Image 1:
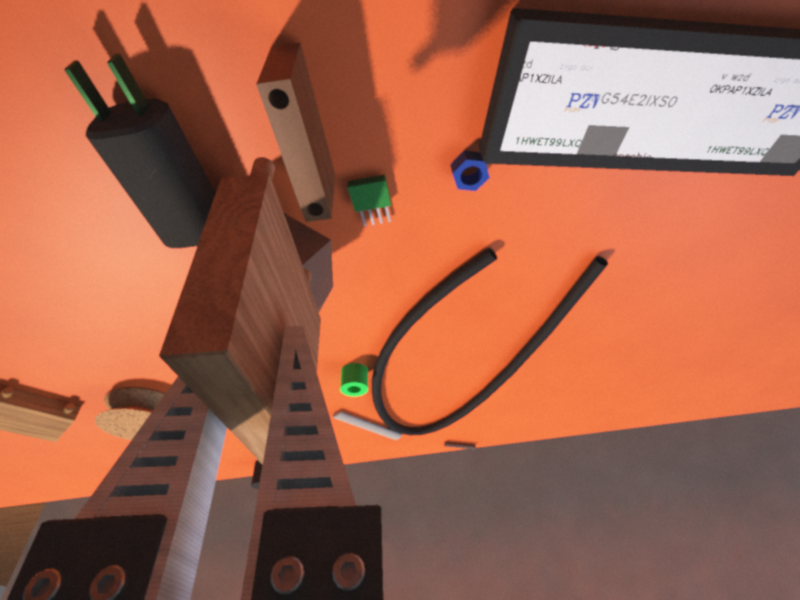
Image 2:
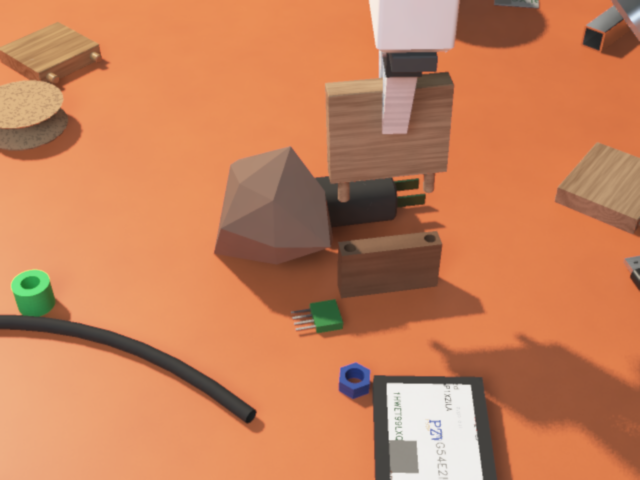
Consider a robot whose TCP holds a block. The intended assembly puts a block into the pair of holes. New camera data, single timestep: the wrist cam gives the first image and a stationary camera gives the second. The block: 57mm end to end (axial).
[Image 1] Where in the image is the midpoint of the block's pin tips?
(286, 225)
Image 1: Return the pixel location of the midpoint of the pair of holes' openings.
(298, 160)
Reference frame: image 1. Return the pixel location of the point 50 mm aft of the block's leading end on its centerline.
(257, 393)
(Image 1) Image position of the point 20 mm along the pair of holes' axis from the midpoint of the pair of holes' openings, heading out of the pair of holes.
(291, 199)
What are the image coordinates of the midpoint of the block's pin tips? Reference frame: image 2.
(386, 194)
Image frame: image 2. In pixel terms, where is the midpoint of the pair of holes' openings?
(390, 243)
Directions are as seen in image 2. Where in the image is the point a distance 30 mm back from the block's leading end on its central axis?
(387, 138)
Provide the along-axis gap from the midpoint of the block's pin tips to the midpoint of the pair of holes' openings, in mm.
27.5 mm
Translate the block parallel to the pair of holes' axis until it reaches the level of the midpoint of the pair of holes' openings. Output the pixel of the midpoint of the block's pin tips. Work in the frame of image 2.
(383, 241)
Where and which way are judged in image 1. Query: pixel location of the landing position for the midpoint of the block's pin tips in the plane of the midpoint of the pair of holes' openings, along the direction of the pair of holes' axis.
(296, 169)
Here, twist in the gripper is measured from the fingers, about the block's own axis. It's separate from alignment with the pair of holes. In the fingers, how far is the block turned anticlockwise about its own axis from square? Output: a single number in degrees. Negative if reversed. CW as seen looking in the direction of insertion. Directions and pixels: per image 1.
+5.6
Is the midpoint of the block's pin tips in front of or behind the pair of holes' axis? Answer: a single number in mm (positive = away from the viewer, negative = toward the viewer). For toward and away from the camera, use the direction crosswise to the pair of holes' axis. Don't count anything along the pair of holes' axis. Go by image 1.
+3.3
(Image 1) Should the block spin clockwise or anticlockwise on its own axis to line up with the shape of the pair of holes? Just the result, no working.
anticlockwise
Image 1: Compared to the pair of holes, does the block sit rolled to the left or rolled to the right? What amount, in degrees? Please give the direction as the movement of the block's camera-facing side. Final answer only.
right, 2.5°
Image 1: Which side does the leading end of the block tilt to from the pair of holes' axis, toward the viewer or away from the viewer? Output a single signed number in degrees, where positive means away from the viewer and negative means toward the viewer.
-1.4
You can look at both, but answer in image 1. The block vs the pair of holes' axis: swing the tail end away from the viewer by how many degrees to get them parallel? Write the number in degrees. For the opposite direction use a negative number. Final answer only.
-1.4
